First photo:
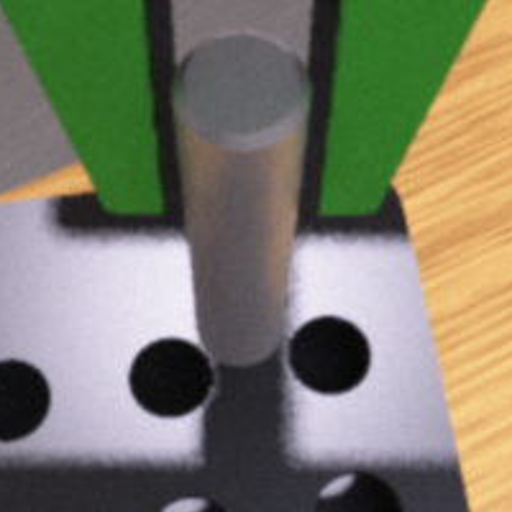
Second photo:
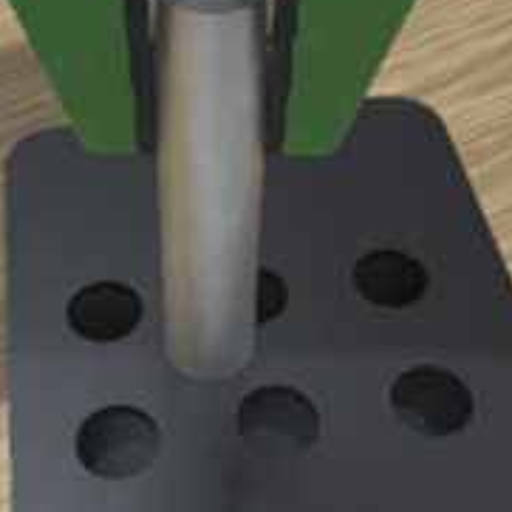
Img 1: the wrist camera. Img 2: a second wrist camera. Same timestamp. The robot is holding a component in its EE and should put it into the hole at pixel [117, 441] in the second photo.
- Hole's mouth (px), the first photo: (329, 354)
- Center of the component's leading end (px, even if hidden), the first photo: (240, 326)
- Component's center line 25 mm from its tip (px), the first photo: (240, 259)
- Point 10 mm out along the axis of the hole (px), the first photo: (334, 335)
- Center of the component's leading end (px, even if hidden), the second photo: (209, 347)
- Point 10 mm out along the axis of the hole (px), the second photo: (113, 407)
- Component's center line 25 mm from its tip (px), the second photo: (210, 235)
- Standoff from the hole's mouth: 22.0 mm
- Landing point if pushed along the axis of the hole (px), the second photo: (208, 426)
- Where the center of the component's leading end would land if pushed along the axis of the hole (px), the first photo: (239, 370)
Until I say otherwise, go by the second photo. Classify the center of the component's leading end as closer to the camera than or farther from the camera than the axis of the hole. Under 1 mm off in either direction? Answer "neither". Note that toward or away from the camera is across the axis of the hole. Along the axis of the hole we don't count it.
Farther
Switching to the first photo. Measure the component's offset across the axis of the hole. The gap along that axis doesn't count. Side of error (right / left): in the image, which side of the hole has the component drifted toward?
Left
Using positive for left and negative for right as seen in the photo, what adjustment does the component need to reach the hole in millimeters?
-13.9 mm
